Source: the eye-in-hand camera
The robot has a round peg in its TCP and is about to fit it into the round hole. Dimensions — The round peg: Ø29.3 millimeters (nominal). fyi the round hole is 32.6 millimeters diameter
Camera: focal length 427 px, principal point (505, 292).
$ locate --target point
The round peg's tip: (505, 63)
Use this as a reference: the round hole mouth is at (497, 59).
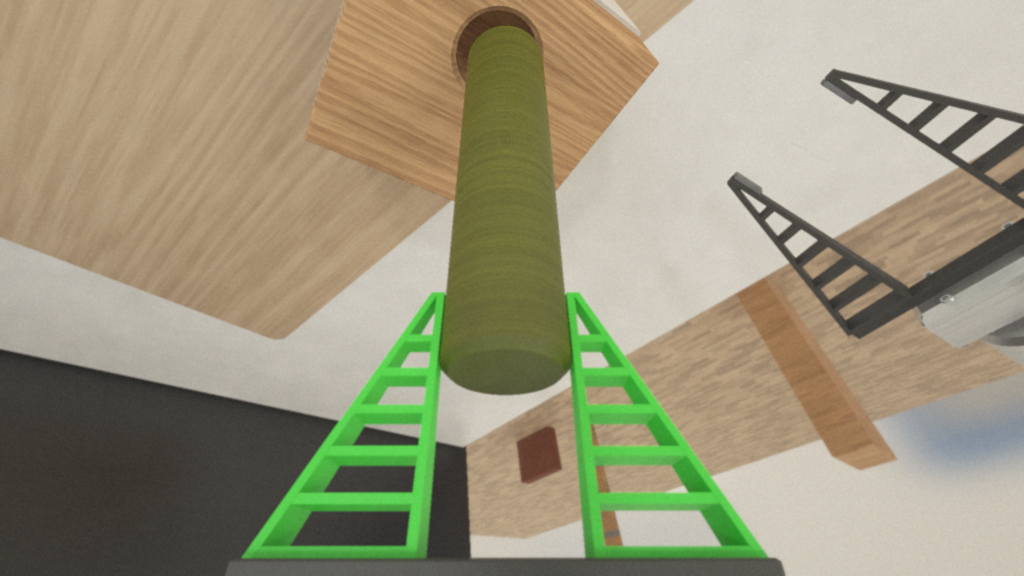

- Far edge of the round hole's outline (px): (507, 98)
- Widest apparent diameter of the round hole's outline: 88 px
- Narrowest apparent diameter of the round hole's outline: 82 px
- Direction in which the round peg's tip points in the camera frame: [0.00, -0.83, 0.56]
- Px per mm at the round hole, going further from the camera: 2.7
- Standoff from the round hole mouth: 3.7 mm
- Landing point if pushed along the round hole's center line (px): (504, 59)
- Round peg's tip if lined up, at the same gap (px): (498, 63)
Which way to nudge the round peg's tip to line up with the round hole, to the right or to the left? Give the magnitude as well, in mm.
Left, 2.5 mm
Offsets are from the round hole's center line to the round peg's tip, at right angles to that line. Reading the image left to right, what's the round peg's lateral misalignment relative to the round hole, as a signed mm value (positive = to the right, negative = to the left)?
+2.5 mm
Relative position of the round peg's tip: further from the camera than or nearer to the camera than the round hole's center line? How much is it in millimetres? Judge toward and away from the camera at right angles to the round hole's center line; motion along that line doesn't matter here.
Further, 0.8 mm
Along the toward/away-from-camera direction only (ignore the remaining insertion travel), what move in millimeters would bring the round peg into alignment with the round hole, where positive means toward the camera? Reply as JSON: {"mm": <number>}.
{"mm": 0.8}
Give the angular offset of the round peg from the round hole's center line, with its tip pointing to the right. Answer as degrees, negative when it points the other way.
7
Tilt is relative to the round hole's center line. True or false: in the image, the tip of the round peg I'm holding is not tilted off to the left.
True
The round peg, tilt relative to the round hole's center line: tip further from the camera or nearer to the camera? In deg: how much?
Nearer, 5°
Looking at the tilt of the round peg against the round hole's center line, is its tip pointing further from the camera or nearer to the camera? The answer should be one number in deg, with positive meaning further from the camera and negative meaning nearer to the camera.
-5
